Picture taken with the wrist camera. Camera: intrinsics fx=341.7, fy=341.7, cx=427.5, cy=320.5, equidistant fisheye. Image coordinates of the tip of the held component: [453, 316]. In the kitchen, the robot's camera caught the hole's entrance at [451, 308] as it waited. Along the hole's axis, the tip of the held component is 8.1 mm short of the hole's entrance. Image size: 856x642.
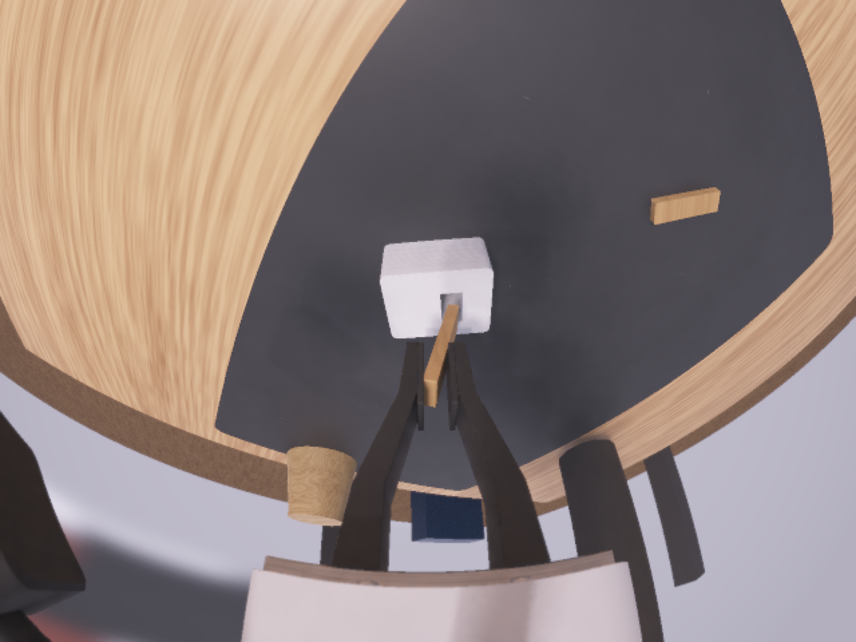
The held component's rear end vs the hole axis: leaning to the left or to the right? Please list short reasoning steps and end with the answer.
Leading end at [453, 316]
50 mm back along its center line: [430, 389]
If it were straight, that would be at [462, 405]
The difference has a component of 29.4 px to the left
At about 2.58 px/mm, that's 29.4 / 2.58 = 11.4 mm
Its rear end leans asin(11.4 / 50) = 13° that way, so its leading end points to the right
So: left
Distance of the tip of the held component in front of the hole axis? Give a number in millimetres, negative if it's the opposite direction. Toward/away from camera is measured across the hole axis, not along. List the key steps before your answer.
Leading end at [453, 316], hole at [451, 308]
Gap along the axis ≈ 8.1 mm
Pushed straight in, it lands at [451, 305]
Its miss has a component of 2.9 px toward the viewer
Scale that way ≈ 1.42 px/mm
Offset = 2.9 / 1.42 = 2.0 mm
So: +2.0
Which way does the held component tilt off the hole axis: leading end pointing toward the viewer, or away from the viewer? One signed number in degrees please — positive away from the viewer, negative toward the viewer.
+12
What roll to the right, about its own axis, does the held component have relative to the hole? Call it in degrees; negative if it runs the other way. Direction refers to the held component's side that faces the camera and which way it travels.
+4
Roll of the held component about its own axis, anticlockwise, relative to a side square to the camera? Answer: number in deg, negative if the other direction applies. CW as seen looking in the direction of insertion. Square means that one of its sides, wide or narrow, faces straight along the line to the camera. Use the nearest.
+10
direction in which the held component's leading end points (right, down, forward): [0.22, -0.56, 0.79]
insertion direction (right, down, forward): [-0.03, -0.72, 0.70]
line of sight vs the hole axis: 44 degrees
